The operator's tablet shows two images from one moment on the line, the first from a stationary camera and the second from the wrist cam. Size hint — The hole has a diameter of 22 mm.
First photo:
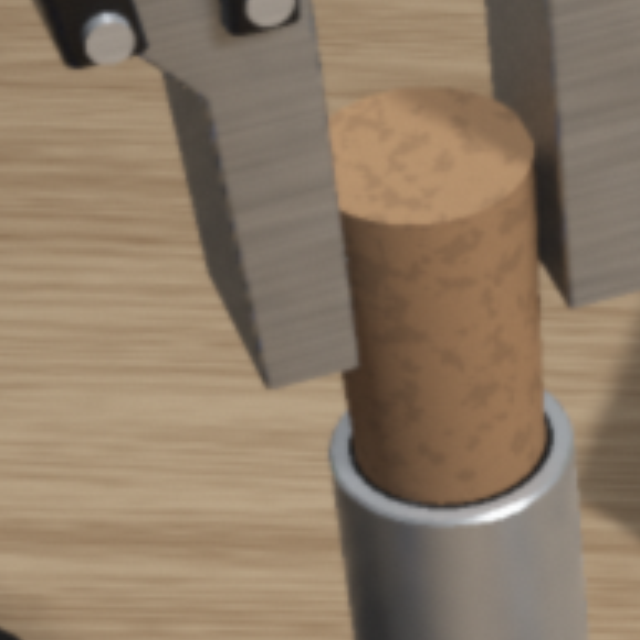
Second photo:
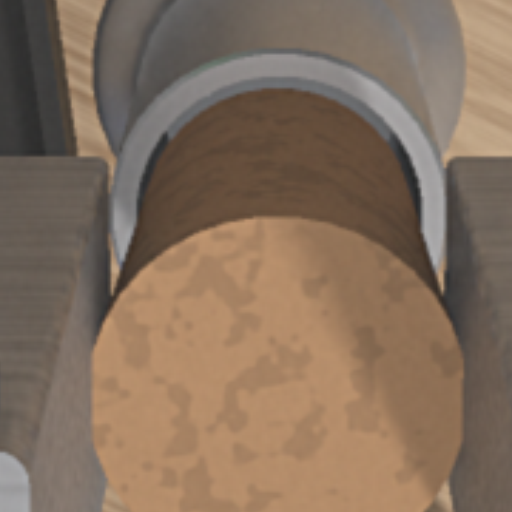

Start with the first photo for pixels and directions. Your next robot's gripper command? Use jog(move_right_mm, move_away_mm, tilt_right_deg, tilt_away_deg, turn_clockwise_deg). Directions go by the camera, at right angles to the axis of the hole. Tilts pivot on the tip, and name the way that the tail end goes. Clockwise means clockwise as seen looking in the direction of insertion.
jog(0.1, 0.1, 0, 0, 0)
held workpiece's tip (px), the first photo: (450, 440)
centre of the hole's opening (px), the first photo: (451, 441)
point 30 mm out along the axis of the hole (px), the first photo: (427, 218)
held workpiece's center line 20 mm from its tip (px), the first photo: (434, 295)
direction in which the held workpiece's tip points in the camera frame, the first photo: [0.01, 0.70, 0.71]
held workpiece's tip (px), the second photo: (278, 217)
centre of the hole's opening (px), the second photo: (279, 215)
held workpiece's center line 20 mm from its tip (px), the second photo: (277, 302)
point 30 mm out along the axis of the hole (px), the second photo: (280, 351)
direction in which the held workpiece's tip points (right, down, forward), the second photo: [0.00, -0.18, 0.98]
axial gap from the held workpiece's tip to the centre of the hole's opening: 0 mm
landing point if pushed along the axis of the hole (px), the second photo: (278, 216)
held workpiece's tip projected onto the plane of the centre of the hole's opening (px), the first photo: (450, 441)
